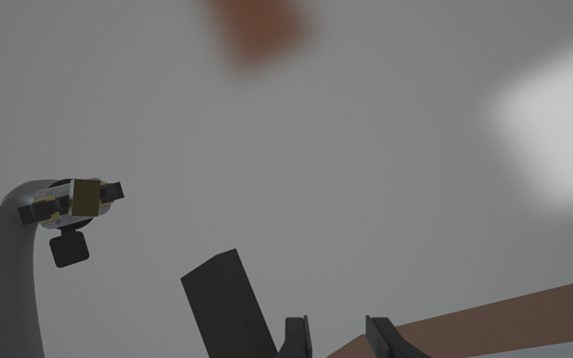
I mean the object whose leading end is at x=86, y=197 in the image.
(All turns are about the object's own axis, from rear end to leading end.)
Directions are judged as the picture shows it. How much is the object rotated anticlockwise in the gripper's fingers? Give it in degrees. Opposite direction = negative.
-19

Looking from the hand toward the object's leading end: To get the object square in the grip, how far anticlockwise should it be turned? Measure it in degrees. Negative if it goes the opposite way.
-19

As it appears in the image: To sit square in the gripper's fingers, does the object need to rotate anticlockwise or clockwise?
Anticlockwise
